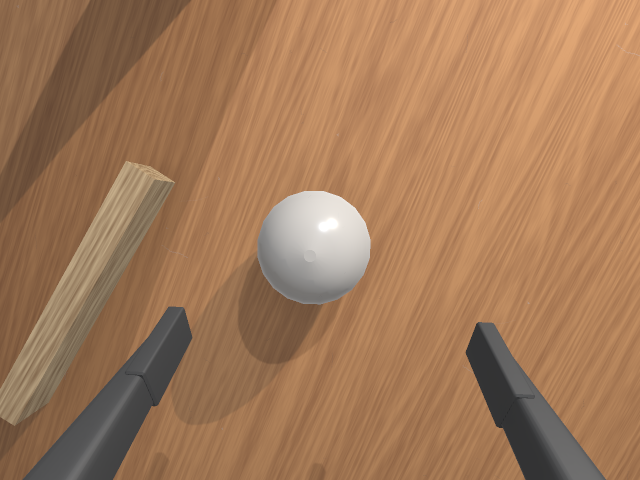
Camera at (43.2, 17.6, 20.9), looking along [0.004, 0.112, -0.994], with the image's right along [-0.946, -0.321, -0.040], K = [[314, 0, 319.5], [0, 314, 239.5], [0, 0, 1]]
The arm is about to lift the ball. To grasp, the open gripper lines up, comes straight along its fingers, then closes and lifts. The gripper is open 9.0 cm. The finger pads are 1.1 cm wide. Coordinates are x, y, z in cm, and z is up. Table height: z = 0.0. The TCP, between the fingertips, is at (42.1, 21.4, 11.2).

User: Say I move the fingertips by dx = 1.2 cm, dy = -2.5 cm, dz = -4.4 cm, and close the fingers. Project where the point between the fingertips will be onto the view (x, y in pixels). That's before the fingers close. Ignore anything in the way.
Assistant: (322, 232)

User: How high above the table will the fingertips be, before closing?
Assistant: 6.8 cm

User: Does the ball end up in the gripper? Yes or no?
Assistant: No

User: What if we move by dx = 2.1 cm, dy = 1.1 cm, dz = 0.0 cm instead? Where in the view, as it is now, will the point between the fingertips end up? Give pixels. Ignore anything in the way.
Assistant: (256, 338)

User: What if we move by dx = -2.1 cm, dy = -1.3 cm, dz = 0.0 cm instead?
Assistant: (403, 314)
